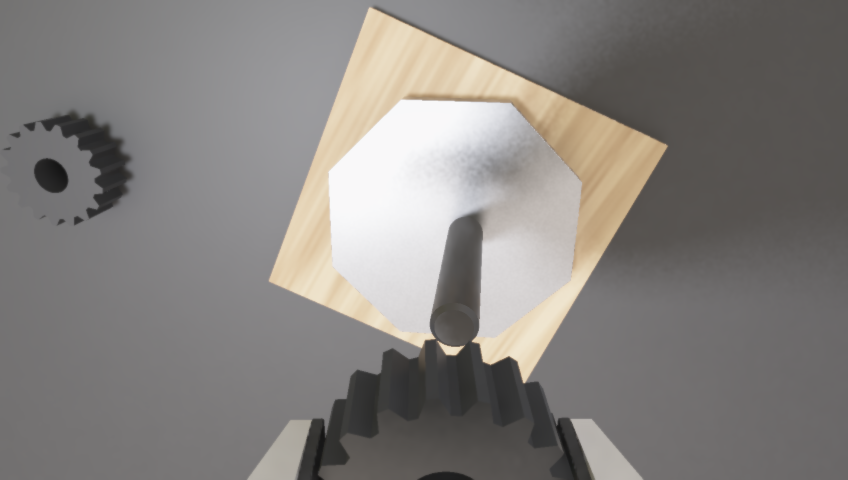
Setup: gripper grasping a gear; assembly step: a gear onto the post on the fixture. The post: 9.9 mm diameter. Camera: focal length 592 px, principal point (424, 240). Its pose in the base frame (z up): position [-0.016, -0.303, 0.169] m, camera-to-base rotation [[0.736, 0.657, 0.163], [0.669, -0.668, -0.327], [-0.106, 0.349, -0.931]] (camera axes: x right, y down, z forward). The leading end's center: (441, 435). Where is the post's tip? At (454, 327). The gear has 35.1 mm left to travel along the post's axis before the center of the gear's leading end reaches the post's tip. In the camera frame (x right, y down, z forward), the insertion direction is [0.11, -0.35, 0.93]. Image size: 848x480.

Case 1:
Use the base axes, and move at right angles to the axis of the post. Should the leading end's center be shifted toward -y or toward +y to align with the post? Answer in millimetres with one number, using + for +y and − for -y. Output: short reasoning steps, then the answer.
Move to the right ≈ 0.0 mm, along [0.80, 0.61, 0.00]
Move further from the camera ≈ 2.3 mm, along [0.61, -0.80, 0.00]
y: 0.0 × 0.61 + 2.3 × -0.8 = -1.8 mm
Answer: -1.8

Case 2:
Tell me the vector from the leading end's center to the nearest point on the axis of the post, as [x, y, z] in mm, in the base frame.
[1.4, -1.8, 0.0]

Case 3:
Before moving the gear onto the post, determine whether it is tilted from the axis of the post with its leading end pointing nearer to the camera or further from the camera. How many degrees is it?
1° nearer

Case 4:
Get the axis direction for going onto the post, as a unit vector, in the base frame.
[0.00, 0.00, -1.00]

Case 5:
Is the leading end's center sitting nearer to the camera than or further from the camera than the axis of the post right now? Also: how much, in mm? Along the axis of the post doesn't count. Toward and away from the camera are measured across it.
2.3 mm nearer

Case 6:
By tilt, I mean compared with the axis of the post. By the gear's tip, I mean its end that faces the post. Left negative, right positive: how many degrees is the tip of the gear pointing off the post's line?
-7°

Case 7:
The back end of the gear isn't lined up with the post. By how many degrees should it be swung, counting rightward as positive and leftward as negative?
-7°

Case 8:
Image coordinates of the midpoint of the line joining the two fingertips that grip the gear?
(440, 435)

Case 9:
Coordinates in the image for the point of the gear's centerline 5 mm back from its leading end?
(442, 461)

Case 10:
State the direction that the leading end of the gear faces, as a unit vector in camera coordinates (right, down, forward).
[-0.01, -0.38, 0.92]

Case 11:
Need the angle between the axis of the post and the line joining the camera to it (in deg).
29

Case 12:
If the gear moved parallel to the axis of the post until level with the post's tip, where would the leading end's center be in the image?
(455, 317)

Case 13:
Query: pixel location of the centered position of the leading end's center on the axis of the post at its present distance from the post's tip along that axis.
(439, 448)
